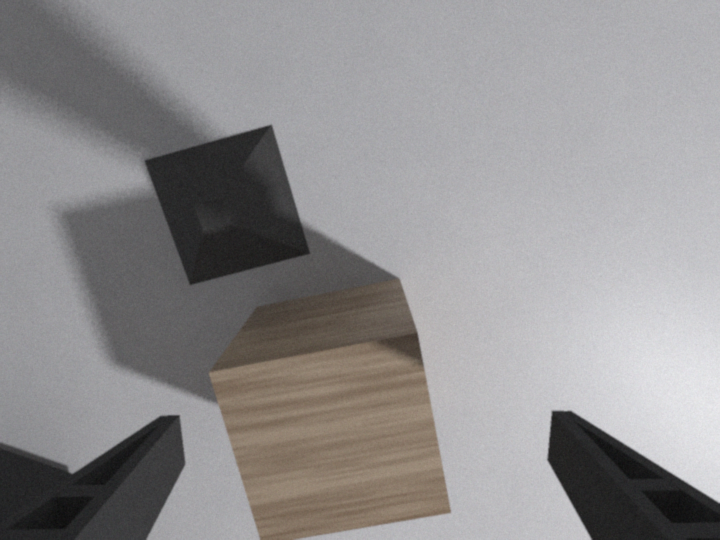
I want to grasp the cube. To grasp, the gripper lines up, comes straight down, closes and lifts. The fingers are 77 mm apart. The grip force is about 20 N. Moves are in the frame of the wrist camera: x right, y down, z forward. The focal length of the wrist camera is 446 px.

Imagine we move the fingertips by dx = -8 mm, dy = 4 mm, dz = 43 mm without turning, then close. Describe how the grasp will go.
It's held firmly, and lifts cleanly.
